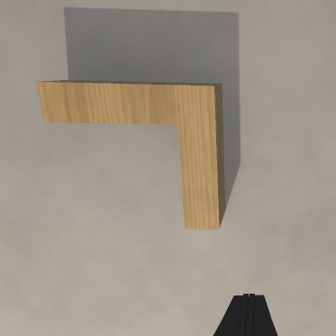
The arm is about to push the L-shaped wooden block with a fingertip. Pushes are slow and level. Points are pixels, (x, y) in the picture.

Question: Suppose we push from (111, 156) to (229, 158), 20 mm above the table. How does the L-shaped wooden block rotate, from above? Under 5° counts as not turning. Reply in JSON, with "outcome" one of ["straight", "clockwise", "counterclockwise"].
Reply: {"outcome": "counterclockwise"}
